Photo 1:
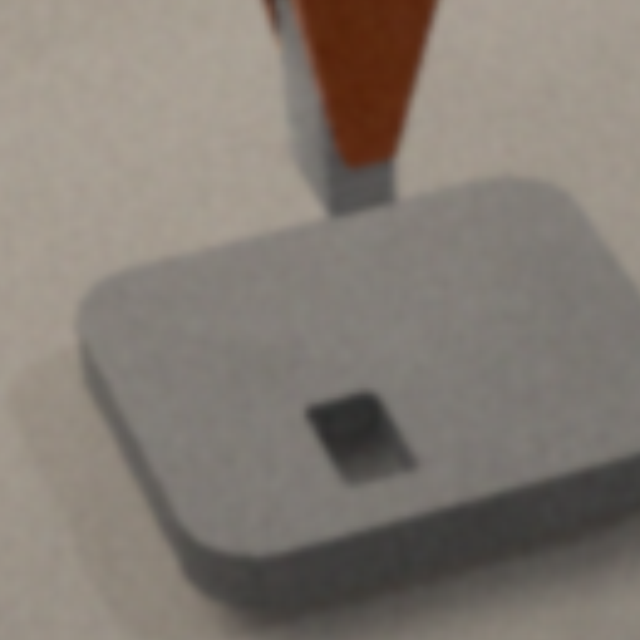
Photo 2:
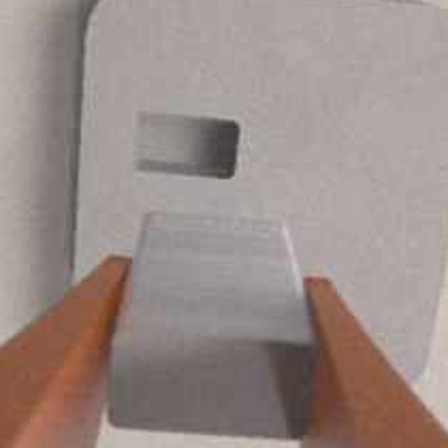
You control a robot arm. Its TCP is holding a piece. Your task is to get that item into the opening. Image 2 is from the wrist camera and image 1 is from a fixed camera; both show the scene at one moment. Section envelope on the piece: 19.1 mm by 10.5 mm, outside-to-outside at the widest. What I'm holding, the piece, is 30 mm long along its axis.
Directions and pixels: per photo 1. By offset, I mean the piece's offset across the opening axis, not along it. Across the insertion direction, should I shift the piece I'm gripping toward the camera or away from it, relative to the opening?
I should shift it toward the camera.
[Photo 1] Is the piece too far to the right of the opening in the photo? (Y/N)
N
